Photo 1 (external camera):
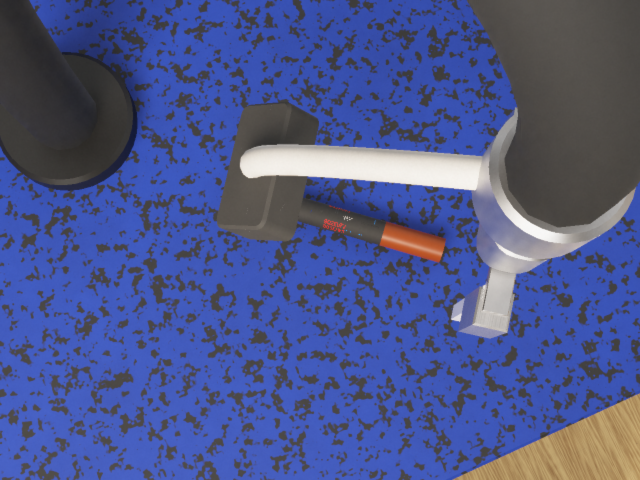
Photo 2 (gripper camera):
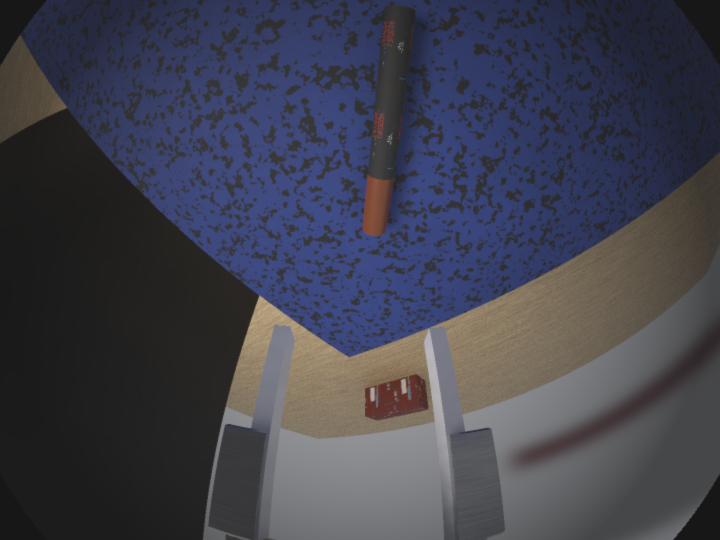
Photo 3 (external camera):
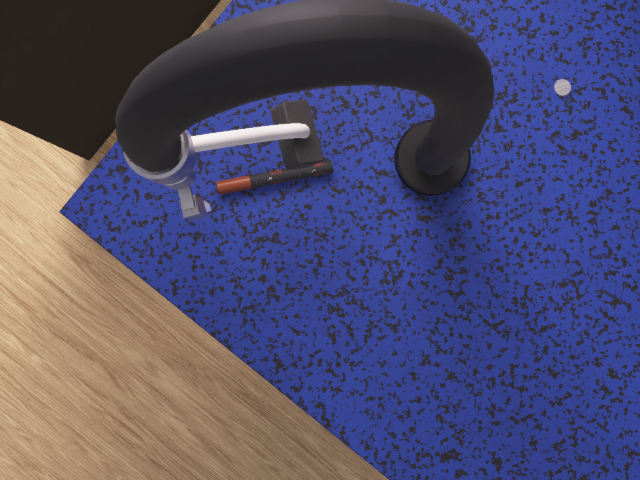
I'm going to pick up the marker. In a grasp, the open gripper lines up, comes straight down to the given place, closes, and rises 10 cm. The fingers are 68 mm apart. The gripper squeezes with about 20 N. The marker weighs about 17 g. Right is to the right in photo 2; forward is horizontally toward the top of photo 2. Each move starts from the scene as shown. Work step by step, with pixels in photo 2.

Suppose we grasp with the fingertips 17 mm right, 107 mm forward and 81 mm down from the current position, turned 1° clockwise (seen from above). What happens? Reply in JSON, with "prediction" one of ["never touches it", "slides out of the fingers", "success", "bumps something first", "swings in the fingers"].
Open fingertips: [330, 81] and [452, 91]
Their height above the table: 4 mm
Way in: clear.
The fingers overlap it by 12 mm from their tips.
Width at the pads: 16 mm
Once gripped, the pads press on it head-on.
Weight: about 17 g
Center of mass: [386, 127], 26 mm horizontally from the middle of where it's gripped
The pads can hold that.
Answer: {"prediction": "success"}

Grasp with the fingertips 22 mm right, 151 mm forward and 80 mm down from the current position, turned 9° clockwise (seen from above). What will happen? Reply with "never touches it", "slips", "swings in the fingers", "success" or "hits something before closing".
Open fingertips: [337, 1] and [464, 29]
Their height above the table: 6 mm
Way in: clear.
The fingers overlap it by 10 mm from their tips.
Width at the pads: 15 mm
Once gripped, the pads press on it head-on.
Weight: about 17 g
Center of mass: [386, 127], 68 mm horizontally from the middle of where it's gripped
The pads can hold that.
Answer: success

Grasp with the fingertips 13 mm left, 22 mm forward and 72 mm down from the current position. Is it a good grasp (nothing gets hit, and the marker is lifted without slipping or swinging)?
Open fingertips: [289, 220] and [393, 221]
Their height above the table: 14 mm
Way in: clear.
The fingers overlap it by 2 mm from their tips.
They only catch its edge, so the first finger pushes it aside.
Answer: No.
